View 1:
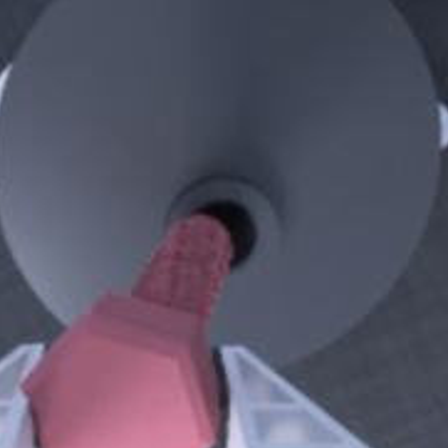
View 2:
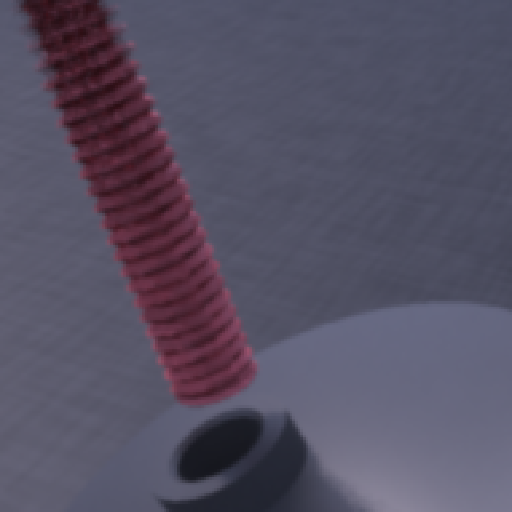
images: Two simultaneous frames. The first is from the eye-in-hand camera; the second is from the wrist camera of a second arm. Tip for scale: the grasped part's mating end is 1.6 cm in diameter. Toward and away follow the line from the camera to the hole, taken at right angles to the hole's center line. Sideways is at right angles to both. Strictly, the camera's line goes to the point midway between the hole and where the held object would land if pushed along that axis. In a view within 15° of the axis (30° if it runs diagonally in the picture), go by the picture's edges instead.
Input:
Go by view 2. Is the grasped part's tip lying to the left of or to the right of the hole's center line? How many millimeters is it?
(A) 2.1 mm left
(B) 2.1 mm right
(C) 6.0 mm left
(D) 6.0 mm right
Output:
D
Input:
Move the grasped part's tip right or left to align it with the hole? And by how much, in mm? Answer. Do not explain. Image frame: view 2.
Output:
6.0 mm left
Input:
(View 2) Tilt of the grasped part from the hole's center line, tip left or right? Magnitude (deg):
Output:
10 degrees left
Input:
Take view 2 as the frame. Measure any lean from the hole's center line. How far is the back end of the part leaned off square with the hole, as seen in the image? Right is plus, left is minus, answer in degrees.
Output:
10°
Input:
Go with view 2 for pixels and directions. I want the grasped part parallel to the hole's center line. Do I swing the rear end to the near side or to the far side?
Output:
Near side
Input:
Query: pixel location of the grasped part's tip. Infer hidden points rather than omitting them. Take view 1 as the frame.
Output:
(199, 247)
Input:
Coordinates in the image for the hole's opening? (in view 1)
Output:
(222, 237)
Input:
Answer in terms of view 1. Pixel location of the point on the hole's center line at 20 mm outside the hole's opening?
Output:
(229, 257)
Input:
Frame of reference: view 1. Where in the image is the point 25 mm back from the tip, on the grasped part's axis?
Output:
(185, 274)
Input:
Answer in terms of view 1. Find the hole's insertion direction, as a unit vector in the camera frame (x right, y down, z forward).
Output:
[0.03, -0.38, 0.93]
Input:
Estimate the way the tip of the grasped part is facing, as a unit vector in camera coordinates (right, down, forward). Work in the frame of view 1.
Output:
[0.20, -0.37, 0.91]
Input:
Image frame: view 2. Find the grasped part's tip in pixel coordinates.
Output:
(217, 384)
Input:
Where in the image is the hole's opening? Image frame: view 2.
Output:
(216, 444)
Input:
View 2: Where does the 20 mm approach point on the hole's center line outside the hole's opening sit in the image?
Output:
(159, 358)
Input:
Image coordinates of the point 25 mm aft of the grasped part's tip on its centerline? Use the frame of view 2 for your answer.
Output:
(166, 258)
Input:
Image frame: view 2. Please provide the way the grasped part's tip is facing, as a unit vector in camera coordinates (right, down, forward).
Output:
[0.29, 0.87, 0.40]
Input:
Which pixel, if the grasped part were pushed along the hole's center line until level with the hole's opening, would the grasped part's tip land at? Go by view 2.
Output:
(241, 422)
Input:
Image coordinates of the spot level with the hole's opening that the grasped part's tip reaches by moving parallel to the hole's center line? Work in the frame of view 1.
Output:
(197, 238)
